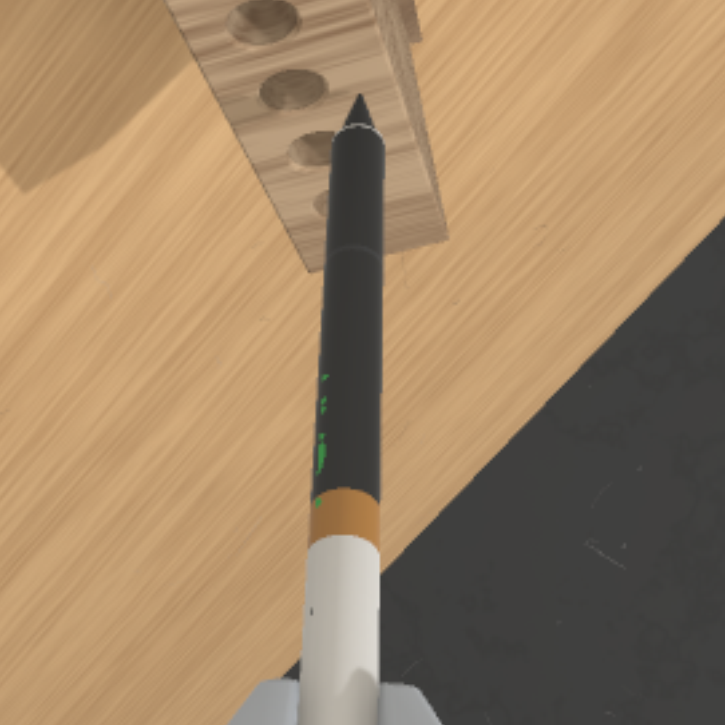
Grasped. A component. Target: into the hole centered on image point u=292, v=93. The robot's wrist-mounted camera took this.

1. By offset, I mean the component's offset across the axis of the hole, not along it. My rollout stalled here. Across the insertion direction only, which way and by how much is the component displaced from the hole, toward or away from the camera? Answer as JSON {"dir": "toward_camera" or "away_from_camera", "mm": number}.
{"dir": "away_from_camera", "mm": 1.4}

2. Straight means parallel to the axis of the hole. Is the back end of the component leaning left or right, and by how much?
Left, 7°

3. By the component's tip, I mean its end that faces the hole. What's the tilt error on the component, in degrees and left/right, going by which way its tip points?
7° right

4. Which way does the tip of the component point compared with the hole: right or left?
Right

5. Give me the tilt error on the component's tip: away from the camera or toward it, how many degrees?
Away from the camera, 19°

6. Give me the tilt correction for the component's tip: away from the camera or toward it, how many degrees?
Toward the camera, 19°

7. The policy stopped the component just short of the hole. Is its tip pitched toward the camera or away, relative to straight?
Its tip is pitched away from the camera.

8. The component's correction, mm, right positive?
-9.1 mm

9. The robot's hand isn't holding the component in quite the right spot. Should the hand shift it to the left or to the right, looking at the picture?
It should shift it to the left.

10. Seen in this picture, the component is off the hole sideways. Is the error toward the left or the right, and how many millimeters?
Toward the right, 9.1 mm
